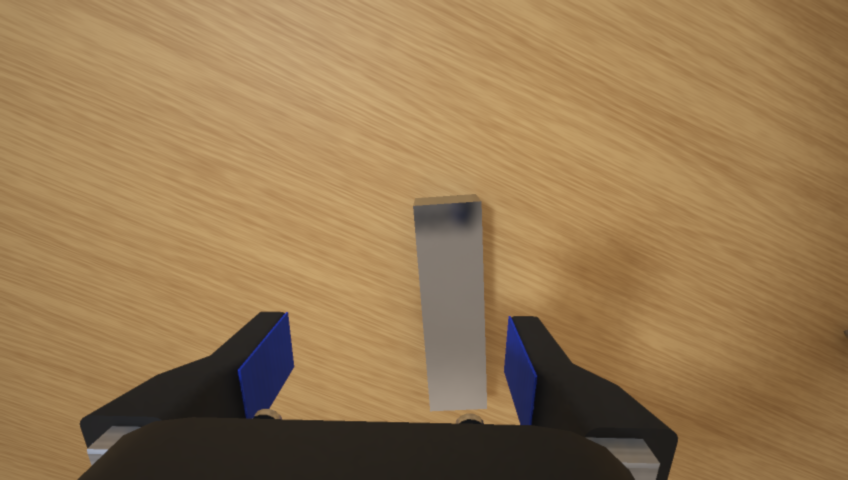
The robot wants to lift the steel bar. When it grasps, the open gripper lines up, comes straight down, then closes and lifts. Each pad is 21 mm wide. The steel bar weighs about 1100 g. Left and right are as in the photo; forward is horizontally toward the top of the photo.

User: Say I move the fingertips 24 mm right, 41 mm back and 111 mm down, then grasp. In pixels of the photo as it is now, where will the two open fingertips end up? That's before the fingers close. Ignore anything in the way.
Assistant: (399, 301) and (504, 303)

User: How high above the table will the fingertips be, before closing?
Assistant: 7 mm

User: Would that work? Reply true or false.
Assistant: true

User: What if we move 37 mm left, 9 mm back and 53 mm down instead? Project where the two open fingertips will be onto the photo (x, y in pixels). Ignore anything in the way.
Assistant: (261, 293) and (405, 295)

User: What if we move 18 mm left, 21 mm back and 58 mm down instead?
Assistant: (304, 312) and (443, 315)
